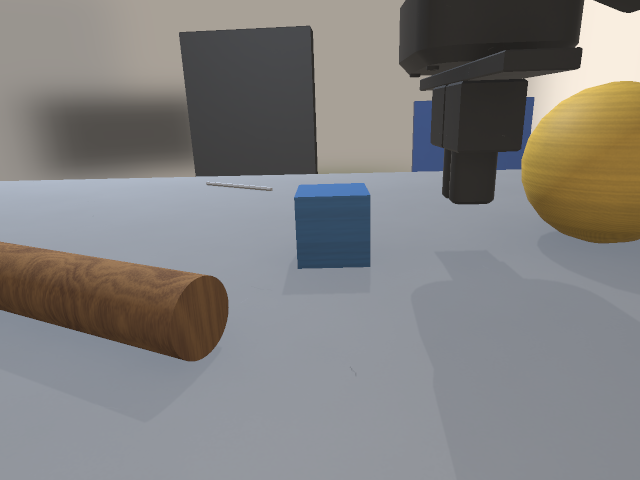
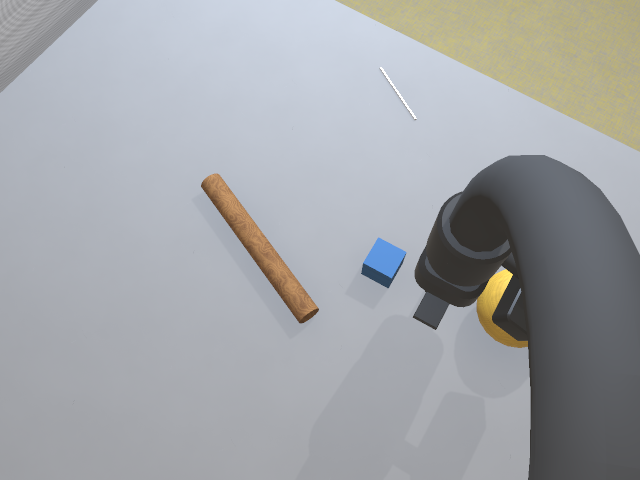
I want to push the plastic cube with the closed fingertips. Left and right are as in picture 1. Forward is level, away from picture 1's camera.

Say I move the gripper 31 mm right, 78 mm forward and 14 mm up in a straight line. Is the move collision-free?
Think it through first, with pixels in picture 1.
Path of the gripper's tip: (466, 199) to (477, 150)
Height above the table: 24 mm to 39 mm
Nothing is in the way.
Answer: Yes
